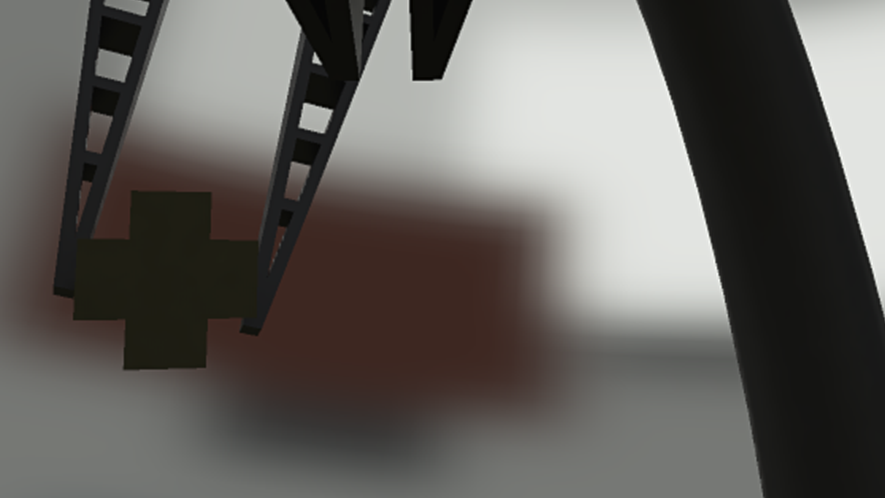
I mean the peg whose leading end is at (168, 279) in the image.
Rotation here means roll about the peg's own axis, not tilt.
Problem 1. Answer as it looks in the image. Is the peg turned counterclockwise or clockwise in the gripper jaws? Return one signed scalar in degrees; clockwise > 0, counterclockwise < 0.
-12
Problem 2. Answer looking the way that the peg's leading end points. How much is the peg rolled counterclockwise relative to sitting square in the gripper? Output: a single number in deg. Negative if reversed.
-12
